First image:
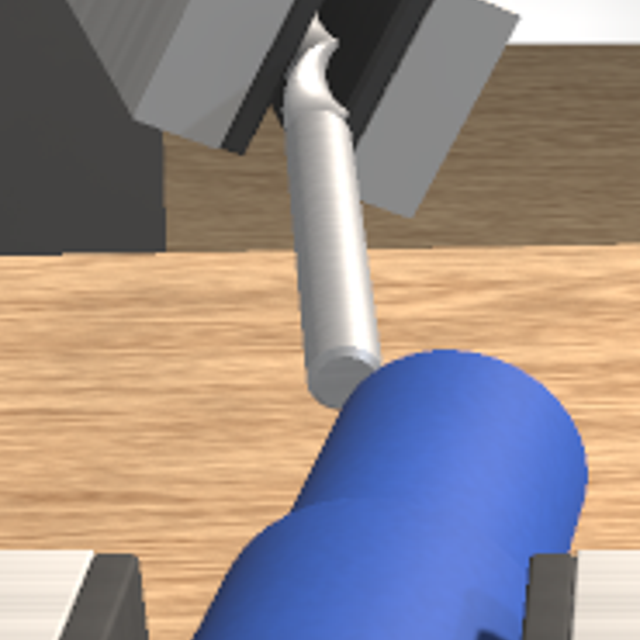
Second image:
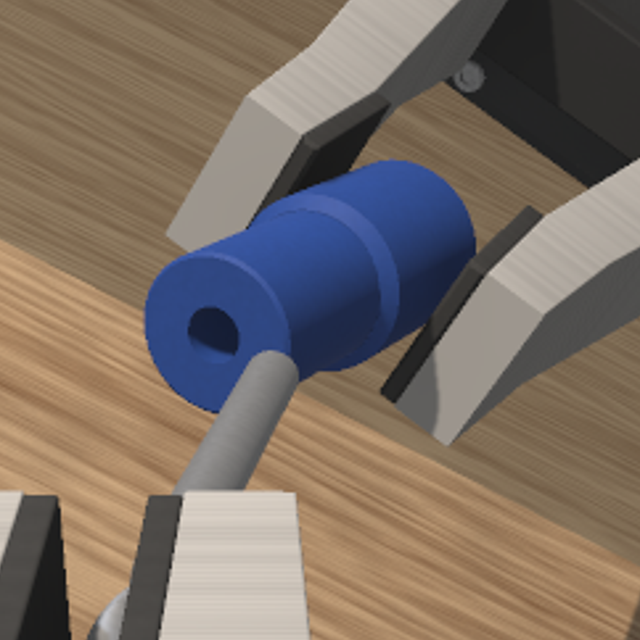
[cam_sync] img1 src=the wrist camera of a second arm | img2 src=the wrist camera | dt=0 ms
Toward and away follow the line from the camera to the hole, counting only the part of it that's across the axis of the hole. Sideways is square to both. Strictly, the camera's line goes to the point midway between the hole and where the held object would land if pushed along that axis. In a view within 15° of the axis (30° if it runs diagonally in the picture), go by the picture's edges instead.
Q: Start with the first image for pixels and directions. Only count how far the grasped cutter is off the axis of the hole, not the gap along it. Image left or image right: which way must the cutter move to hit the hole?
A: Image right

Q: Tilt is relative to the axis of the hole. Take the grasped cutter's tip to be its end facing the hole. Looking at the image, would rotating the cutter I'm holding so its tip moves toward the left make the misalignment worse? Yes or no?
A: No
